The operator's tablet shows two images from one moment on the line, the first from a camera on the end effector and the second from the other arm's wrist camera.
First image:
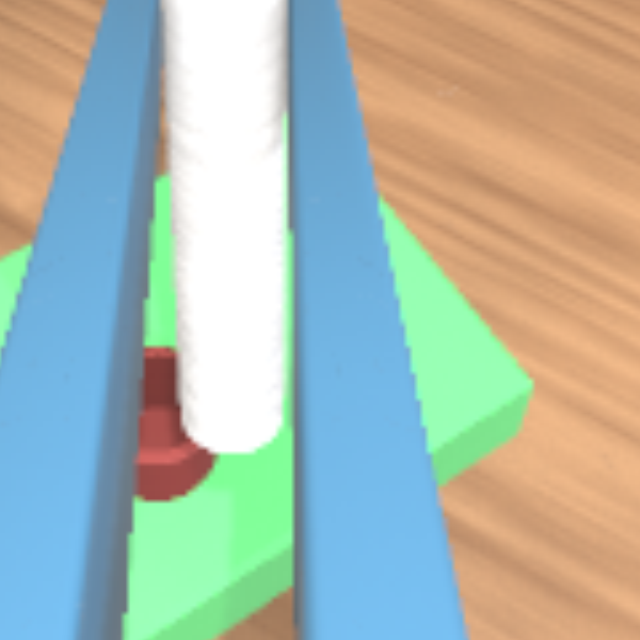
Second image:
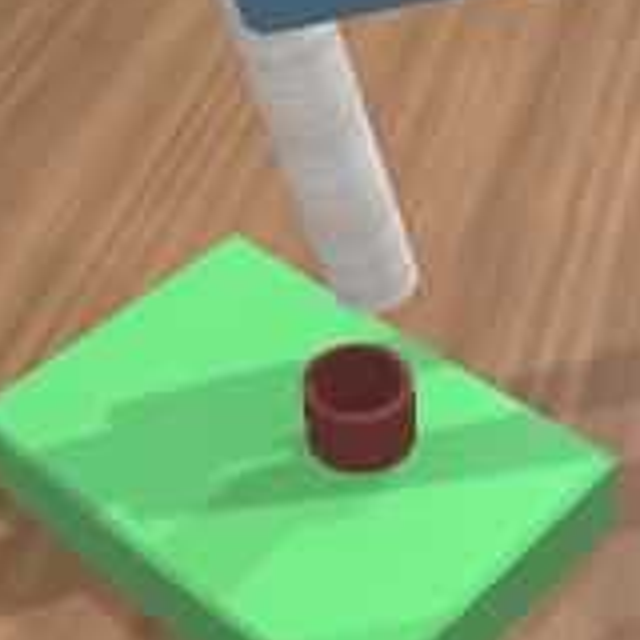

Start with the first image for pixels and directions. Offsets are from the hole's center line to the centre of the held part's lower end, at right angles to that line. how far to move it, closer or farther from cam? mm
farther, 6 mm
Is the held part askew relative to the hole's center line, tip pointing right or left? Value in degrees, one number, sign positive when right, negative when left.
1
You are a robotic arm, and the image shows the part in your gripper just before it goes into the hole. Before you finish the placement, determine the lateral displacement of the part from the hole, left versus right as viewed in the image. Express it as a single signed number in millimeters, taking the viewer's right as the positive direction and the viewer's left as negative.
+10 mm
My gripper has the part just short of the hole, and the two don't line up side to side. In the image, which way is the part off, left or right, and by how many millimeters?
Right, 10 mm
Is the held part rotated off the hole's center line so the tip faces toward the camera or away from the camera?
toward
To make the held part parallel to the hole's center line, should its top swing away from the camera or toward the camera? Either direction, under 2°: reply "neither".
toward
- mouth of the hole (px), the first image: [156, 402]
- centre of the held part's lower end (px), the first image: [232, 410]
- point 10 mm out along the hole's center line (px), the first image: [155, 366]
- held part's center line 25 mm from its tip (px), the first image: [229, 271]
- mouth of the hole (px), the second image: [357, 380]
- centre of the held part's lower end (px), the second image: [374, 281]
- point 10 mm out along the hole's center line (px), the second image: [354, 331]
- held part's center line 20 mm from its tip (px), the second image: [340, 186]
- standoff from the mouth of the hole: 10 mm
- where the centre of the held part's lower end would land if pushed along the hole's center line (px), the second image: [377, 328]
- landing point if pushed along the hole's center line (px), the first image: [231, 444]
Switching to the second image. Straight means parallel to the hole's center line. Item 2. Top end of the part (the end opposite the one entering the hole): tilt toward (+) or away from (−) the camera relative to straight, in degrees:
4°
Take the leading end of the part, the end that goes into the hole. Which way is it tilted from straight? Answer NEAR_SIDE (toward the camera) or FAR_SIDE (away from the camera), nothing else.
FAR_SIDE
